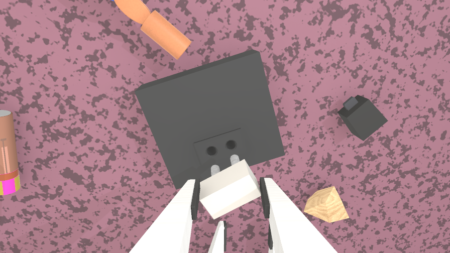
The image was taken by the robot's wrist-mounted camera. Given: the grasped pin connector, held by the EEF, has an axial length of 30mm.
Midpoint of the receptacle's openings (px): [221, 148]
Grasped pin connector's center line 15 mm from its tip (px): [227, 179]
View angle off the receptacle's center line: 24°
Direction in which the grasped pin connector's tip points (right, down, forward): [-0.09, -0.40, 0.91]
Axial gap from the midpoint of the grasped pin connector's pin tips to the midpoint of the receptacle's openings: 14.9 mm
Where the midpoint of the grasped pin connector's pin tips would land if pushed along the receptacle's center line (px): [222, 152]
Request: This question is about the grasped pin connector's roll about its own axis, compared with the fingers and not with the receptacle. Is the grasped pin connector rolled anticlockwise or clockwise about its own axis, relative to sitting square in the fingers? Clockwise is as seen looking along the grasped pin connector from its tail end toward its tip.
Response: Anticlockwise
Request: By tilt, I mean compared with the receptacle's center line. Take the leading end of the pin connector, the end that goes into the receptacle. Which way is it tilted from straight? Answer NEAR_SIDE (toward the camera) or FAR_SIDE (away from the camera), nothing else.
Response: NEAR_SIDE
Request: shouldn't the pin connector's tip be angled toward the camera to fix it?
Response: no
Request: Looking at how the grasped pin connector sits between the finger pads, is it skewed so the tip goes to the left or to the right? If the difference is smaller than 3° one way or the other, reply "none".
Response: Left
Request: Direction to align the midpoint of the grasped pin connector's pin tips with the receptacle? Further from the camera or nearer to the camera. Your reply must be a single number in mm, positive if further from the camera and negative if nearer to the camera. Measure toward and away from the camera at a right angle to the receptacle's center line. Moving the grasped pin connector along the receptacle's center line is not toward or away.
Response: -2.4
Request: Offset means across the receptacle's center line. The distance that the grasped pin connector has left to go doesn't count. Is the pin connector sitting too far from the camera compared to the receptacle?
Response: Yes
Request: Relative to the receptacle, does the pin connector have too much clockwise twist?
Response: No.
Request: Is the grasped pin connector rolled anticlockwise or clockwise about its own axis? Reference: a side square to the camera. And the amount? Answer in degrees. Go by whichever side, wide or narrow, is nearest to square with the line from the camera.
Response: 20° anticlockwise
